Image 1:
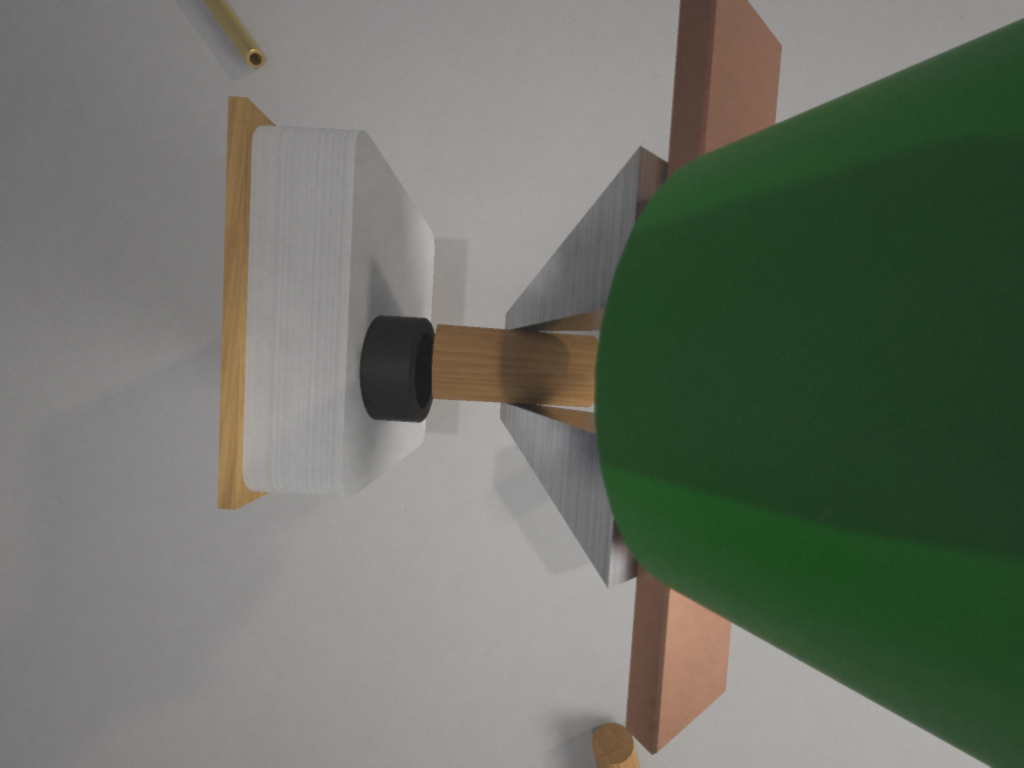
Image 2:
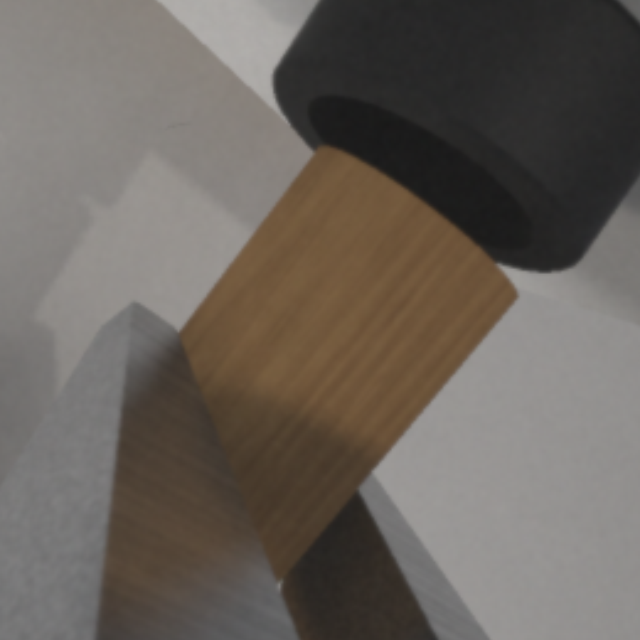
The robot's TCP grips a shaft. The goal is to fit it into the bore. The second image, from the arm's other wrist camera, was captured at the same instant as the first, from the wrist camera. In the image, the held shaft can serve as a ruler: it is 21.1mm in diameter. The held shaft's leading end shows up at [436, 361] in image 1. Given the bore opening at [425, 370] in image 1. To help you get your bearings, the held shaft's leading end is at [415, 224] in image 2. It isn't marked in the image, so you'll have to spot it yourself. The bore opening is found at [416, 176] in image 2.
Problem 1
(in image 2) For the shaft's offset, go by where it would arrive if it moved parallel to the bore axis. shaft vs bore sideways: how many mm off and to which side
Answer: 2.2 mm, right
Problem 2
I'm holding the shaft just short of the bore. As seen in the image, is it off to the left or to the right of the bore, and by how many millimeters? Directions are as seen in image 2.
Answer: To the right, 2.2 mm
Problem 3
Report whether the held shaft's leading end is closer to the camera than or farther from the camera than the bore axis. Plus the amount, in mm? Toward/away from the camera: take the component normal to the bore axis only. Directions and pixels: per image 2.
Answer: 1.6 mm farther
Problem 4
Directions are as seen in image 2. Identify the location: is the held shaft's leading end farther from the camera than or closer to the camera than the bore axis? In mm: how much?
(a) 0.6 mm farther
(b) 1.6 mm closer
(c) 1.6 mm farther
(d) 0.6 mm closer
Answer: c
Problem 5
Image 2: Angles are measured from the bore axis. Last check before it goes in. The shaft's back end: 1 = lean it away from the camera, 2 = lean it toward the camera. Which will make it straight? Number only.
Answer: 2
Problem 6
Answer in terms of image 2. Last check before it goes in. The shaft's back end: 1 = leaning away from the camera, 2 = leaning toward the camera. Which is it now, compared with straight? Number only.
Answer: 1
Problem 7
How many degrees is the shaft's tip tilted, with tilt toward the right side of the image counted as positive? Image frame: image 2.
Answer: 4.8°
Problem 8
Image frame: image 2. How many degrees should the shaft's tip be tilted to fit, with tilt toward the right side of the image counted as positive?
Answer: -4.8°
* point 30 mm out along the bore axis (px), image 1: [531, 377]
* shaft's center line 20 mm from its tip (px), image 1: [506, 366]
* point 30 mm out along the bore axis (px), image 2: [217, 474]
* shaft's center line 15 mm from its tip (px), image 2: [304, 364]
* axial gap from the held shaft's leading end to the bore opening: 2.9 mm
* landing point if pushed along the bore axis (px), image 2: [435, 194]
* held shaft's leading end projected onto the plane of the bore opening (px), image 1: [425, 361]
